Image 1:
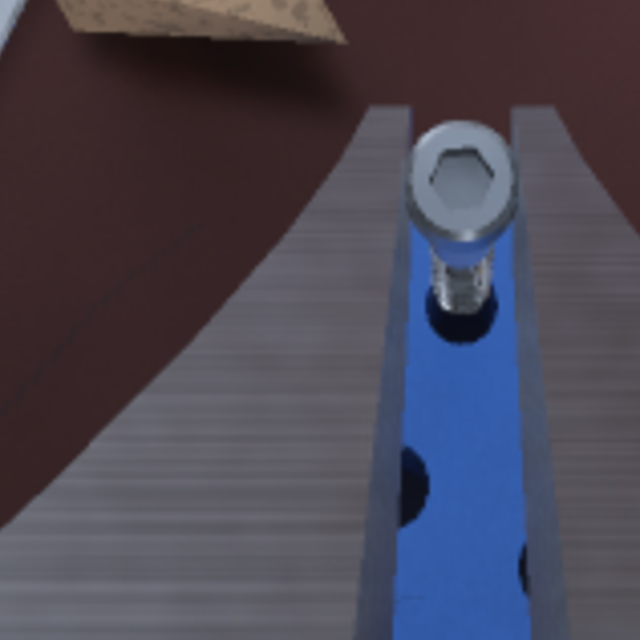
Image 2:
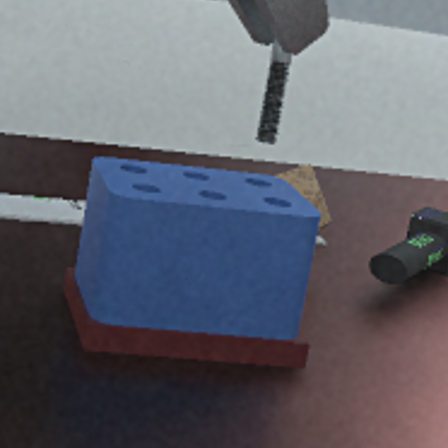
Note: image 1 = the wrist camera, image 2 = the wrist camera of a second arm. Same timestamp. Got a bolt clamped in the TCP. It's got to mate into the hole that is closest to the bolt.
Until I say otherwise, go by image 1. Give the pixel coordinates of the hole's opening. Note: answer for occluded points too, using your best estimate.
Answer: [461, 304]
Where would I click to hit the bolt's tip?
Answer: [461, 283]
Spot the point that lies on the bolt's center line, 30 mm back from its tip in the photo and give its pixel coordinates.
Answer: [461, 202]
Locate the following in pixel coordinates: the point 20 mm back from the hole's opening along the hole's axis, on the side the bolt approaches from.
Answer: [461, 260]
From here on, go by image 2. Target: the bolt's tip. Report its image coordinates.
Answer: [265, 141]
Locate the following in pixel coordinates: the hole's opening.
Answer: [258, 182]
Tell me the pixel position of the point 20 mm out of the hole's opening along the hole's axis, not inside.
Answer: [273, 100]
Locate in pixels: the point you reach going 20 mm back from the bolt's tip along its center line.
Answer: [281, 58]
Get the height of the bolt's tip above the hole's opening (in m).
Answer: 0.0101 m
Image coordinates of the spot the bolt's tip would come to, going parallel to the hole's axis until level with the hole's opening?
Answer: [258, 182]
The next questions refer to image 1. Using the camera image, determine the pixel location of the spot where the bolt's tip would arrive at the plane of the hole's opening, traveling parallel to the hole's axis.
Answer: [461, 304]
